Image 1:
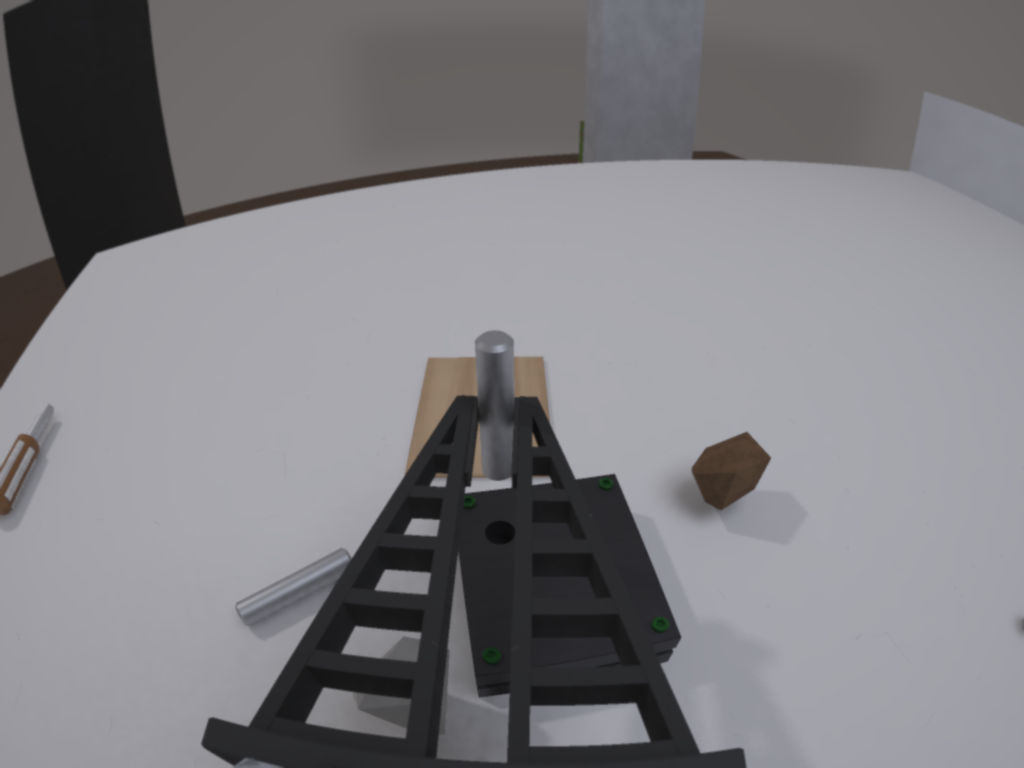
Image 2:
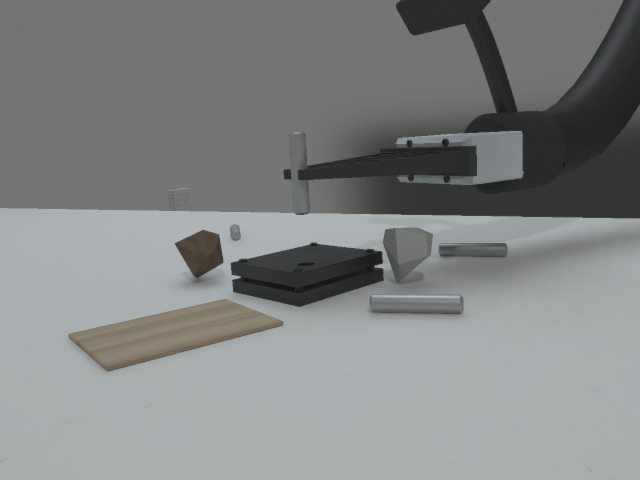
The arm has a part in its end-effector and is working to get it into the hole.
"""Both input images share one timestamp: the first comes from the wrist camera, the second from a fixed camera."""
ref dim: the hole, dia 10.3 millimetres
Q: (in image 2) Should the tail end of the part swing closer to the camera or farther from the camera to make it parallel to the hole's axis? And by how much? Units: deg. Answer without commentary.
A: 0 deg
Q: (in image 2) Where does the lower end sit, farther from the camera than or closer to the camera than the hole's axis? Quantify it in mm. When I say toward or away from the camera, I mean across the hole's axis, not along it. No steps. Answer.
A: Closer, 0.1 mm
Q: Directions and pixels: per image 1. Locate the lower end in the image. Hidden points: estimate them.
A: (498, 471)
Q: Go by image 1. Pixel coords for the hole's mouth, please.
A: (500, 532)
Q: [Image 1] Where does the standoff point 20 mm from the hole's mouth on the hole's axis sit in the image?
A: (498, 493)
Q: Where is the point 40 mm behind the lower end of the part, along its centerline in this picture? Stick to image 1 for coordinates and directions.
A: (494, 360)
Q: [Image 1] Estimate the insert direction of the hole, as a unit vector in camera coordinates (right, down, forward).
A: [0.00, 0.80, 0.59]
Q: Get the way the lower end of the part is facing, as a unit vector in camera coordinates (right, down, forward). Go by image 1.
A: [0.00, 0.80, 0.60]
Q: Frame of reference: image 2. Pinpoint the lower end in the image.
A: (302, 214)
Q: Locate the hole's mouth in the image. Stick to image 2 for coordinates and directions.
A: (306, 264)
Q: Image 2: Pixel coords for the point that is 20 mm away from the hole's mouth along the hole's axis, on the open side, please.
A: (303, 230)
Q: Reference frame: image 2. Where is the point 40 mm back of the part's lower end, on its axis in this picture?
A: (297, 143)
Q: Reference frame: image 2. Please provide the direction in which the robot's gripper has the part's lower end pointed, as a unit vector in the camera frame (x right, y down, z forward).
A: [0.06, 0.98, 0.17]
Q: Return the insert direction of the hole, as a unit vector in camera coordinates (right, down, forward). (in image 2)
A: [0.07, 0.98, 0.17]
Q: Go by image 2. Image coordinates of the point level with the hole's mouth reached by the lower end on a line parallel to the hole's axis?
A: (305, 264)
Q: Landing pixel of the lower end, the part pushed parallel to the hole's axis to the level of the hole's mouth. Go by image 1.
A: (500, 531)
